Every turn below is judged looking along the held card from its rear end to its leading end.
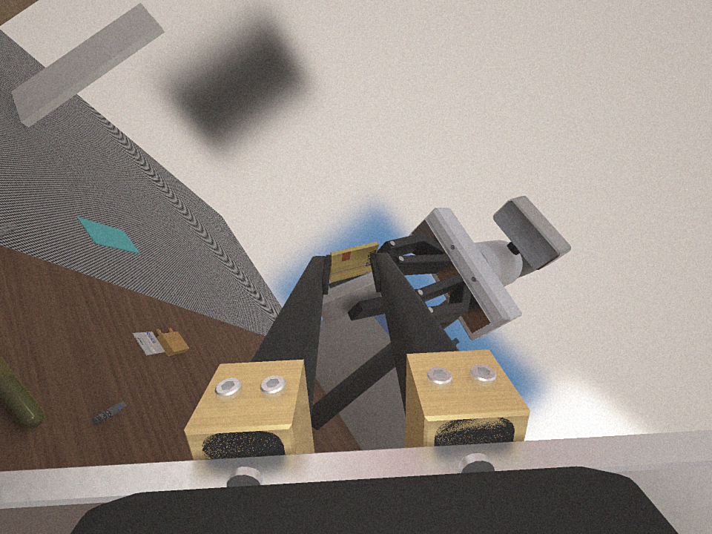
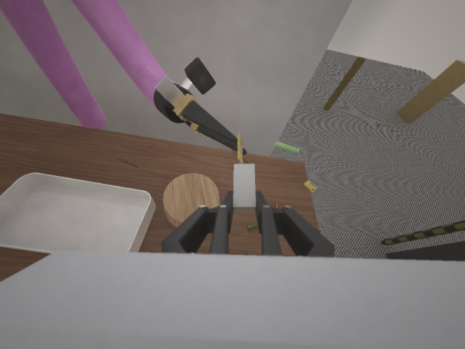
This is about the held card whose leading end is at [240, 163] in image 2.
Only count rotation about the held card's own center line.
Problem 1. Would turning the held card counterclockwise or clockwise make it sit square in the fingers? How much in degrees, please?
Clockwise, 14.8°

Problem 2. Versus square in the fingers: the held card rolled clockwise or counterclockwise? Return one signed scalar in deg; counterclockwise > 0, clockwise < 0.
+14.8

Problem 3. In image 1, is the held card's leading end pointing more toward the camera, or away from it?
Away
